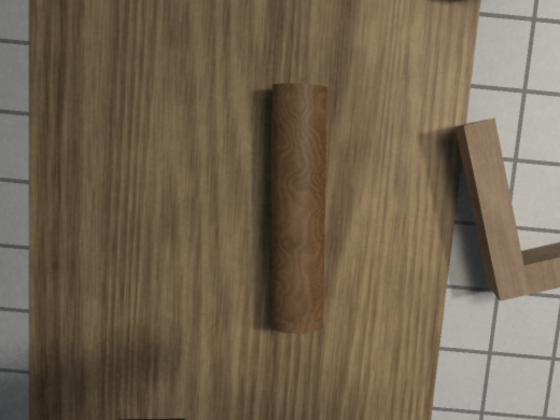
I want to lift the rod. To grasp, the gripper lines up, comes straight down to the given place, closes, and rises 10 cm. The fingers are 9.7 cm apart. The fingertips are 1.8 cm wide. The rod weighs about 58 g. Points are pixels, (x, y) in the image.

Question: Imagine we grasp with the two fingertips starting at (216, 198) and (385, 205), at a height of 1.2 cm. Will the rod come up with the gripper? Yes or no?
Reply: Yes
